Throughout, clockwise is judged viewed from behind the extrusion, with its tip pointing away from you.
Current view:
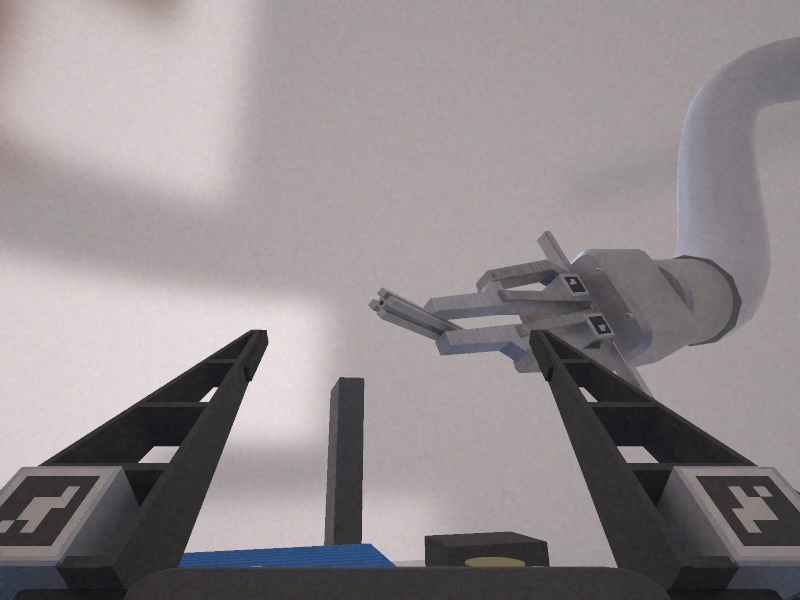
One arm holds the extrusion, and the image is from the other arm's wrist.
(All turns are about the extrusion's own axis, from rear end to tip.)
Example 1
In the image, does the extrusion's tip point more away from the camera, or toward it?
Toward
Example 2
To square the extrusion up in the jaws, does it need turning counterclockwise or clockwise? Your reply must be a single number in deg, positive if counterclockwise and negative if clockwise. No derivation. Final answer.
22
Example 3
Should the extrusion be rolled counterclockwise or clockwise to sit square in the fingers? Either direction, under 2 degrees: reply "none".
Counterclockwise
